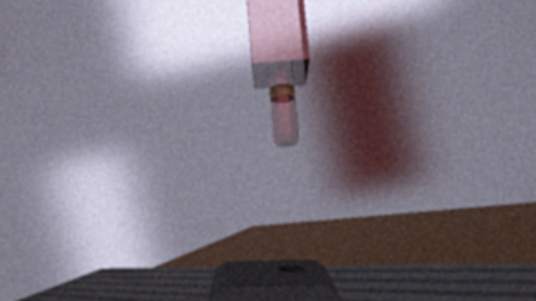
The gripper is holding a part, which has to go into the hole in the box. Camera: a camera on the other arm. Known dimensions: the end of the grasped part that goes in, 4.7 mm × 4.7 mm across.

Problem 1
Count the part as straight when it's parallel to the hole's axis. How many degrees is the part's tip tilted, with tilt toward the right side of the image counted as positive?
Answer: 5°
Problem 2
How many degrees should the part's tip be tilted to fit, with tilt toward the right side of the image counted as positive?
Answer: -5°
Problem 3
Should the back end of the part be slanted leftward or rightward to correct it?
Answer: It should be slanted rightward.
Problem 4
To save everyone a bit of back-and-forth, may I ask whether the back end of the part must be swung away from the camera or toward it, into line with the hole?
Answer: Toward
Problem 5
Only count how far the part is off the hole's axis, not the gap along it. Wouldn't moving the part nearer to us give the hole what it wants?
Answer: No
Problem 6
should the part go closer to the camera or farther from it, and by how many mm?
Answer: farther from the camera, 3.1 mm
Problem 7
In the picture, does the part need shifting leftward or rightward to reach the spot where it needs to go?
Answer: It needs shifting rightward.
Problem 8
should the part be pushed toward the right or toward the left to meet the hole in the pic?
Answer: toward the right
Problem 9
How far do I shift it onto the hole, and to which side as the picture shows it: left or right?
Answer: 0.9 mm to the right
